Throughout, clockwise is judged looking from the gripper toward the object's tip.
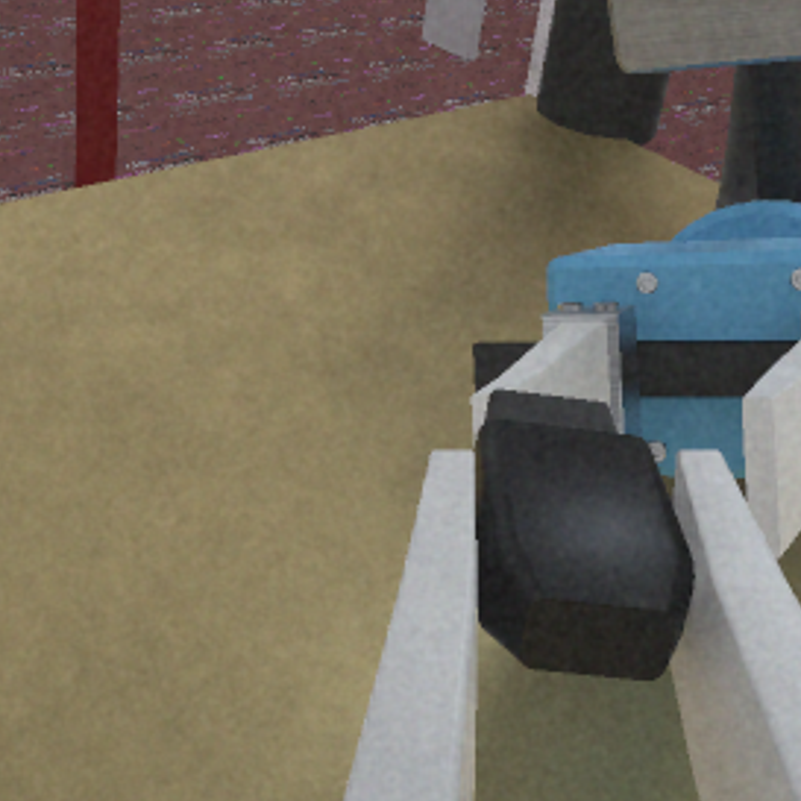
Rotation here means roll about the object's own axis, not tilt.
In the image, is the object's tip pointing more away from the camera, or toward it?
Away

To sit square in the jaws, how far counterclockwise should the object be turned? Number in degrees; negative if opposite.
9.1

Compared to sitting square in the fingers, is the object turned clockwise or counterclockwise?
Clockwise
